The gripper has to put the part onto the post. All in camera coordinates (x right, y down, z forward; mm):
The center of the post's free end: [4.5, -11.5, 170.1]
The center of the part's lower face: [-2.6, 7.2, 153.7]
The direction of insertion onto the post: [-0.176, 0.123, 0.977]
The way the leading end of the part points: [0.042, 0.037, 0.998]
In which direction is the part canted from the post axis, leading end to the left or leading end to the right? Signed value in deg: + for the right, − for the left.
+12.5
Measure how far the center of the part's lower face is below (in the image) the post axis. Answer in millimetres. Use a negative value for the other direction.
+20.5
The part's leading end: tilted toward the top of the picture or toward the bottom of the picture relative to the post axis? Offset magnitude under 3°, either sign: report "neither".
Up
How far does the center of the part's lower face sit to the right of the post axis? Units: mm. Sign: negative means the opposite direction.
-9.4
